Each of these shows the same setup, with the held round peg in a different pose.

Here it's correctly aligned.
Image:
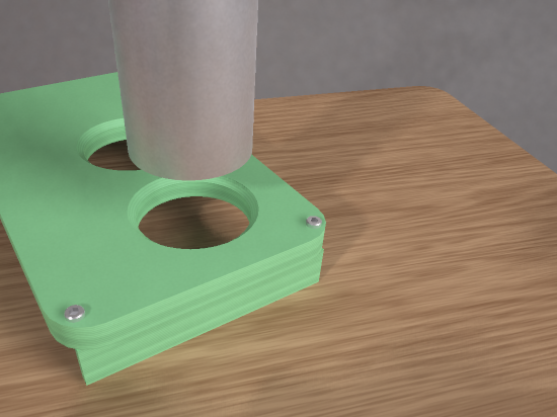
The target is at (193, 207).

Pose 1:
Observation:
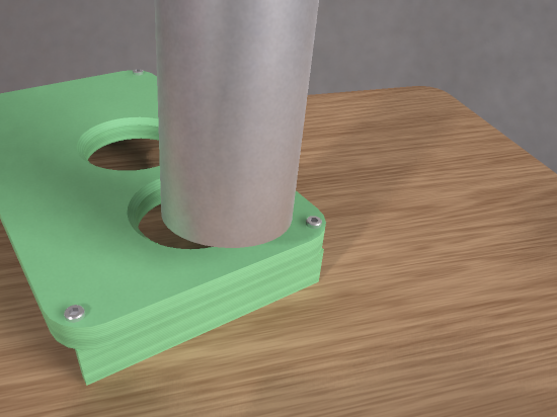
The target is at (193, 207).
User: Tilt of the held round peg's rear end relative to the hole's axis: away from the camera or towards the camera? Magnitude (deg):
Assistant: Away, 7 degrees
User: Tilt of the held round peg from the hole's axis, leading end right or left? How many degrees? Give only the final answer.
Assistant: Left, 2 degrees
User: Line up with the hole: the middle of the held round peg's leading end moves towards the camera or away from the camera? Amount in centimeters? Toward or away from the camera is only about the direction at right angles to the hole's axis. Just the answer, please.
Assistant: Away, 1.73 cm
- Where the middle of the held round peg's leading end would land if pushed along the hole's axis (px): (226, 245)

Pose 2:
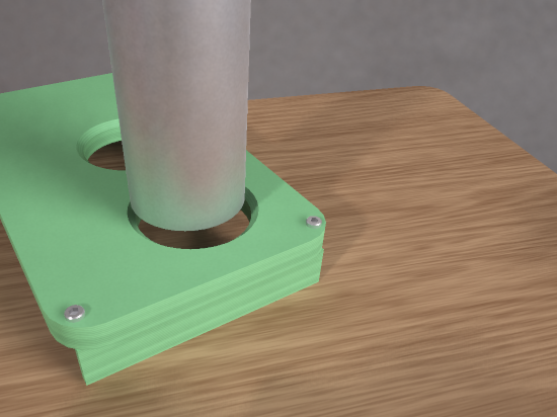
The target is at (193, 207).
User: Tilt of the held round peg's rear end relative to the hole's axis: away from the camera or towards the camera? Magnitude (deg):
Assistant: 0 degrees
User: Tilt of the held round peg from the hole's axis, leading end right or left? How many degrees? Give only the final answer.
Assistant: 0 degrees
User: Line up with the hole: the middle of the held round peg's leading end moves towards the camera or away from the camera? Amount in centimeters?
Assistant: Towards, 0.16 cm
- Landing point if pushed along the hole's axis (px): (188, 204)

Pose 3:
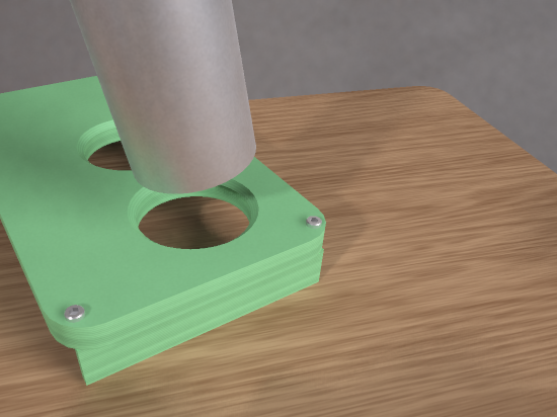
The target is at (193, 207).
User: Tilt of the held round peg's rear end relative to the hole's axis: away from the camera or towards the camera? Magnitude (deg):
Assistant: Towards, 1 degree
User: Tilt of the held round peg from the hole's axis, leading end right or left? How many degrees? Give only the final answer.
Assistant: Right, 11 degrees
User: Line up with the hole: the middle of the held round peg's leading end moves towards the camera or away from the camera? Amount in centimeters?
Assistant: Away, 0.39 cm
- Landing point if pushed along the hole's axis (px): (196, 215)

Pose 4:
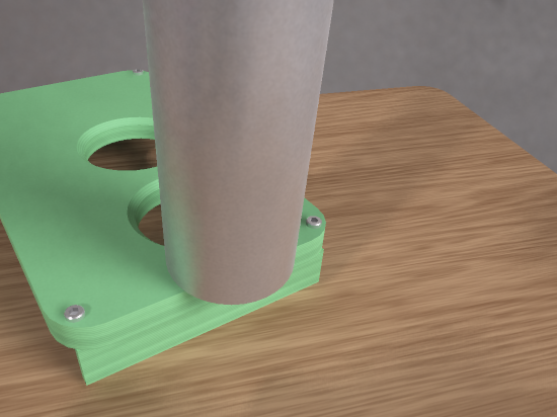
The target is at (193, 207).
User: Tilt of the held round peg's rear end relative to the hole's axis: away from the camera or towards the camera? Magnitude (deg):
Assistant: Towards, 4 degrees
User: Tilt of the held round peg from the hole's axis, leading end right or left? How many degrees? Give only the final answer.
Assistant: Left, 1 degree
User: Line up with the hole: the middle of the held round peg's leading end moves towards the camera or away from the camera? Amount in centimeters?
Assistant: Away, 2.26 cm
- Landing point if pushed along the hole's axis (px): (230, 259)

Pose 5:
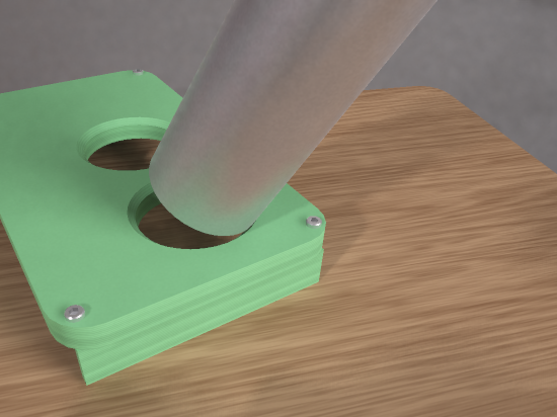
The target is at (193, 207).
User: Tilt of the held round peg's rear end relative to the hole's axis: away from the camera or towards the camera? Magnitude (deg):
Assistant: Towards, 14 degrees
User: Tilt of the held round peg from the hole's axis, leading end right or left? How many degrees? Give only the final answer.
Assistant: Left, 25 degrees
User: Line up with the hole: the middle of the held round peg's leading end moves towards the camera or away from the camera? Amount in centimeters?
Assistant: Away, 0.34 cm
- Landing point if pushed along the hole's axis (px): (206, 213)

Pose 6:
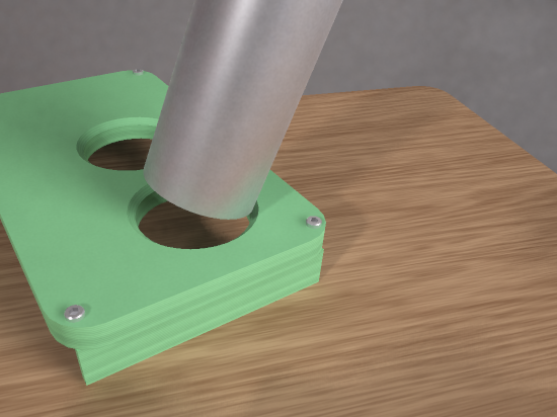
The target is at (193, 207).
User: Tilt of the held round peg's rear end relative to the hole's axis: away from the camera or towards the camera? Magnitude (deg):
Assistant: Away, 7 degrees
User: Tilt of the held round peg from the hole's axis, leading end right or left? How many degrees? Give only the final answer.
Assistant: Left, 20 degrees
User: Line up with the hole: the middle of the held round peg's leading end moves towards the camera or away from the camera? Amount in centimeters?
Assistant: Towards, 0.11 cm
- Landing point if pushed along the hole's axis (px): (200, 204)

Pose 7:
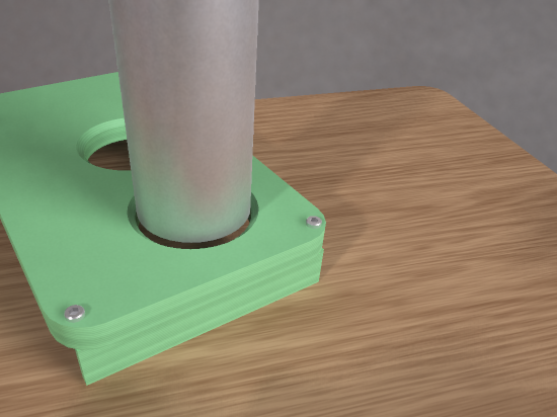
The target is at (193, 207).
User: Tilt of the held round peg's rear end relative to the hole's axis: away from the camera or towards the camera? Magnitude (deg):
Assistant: 0 degrees
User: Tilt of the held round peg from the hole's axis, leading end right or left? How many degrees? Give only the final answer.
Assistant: 0 degrees
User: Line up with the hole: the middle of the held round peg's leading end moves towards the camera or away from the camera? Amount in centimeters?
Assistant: 0.00 cm
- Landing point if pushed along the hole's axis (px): (194, 207)
